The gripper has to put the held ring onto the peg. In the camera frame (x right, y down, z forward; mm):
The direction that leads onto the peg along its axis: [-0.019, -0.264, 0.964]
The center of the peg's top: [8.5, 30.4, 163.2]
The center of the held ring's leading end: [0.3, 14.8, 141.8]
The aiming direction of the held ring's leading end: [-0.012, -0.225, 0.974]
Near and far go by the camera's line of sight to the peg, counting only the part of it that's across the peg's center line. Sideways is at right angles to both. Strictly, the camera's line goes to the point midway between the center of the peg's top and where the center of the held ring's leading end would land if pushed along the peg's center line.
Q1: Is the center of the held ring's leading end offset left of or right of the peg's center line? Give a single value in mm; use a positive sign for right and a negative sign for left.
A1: -6.1

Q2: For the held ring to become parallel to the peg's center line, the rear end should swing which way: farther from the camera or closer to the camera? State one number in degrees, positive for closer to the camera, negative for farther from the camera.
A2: -2

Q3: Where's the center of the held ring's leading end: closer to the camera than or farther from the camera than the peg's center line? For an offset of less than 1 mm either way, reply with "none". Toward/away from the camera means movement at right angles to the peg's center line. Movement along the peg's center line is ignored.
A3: Closer
